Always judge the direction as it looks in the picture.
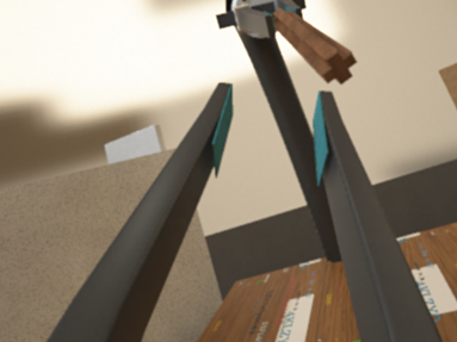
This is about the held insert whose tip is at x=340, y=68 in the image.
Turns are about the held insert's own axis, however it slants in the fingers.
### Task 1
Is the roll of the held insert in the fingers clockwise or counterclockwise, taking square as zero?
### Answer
counterclockwise
